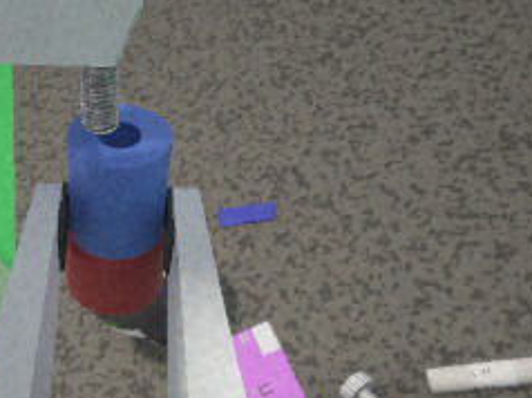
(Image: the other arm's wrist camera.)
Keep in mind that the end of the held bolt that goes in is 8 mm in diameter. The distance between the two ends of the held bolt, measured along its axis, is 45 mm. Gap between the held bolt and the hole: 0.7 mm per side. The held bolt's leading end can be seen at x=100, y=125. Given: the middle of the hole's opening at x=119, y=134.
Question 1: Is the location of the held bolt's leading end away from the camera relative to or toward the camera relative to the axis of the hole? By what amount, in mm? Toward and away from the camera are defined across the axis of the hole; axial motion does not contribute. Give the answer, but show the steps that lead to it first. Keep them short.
Tip at x=100, y=125, hole at x=119, y=134
Gap along the axis ≈ 0.8 mm
Pushed straight in, it lands at x=100, y=128
Its miss has a component of 6.1 px away from the camera
Scale that way ≈ 2.85 px/mm
Offset = 6.1 / 2.85 = 2.1 mm
Answer: Away, 2.1 mm
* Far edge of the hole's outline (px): x=119, y=121
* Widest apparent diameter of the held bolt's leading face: 36 px
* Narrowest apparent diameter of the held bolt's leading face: 20 px
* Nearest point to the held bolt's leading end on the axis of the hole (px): x=119, y=131
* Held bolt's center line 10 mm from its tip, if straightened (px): x=101, y=84
